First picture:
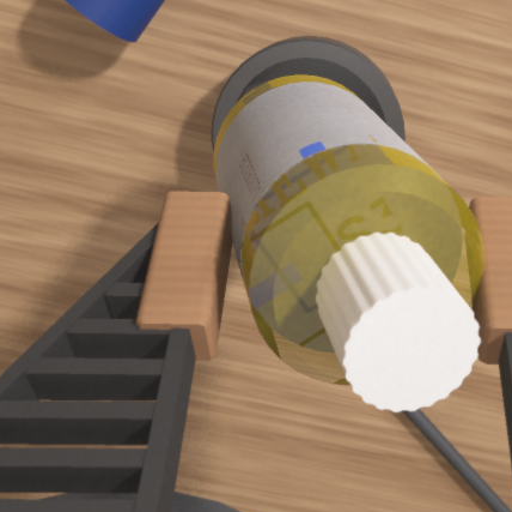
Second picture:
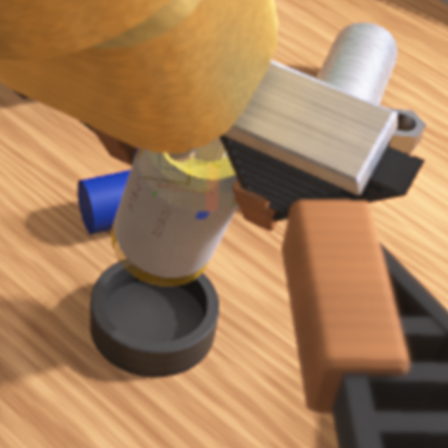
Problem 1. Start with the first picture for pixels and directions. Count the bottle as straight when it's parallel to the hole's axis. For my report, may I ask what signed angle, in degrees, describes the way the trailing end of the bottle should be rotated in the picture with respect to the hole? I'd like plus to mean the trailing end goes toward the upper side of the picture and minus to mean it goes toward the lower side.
+7°

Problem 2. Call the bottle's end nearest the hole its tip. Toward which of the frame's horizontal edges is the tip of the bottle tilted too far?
Toward the top edge

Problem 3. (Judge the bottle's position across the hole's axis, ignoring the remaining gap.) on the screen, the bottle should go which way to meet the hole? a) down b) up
a

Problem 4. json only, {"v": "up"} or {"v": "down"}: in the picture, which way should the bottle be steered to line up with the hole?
{"v": "down"}

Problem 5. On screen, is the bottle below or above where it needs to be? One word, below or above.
above

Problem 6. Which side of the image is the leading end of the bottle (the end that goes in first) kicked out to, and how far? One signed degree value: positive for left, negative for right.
14°

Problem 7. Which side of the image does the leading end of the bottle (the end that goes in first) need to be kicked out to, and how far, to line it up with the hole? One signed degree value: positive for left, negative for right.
-14°

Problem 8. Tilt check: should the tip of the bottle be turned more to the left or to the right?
right
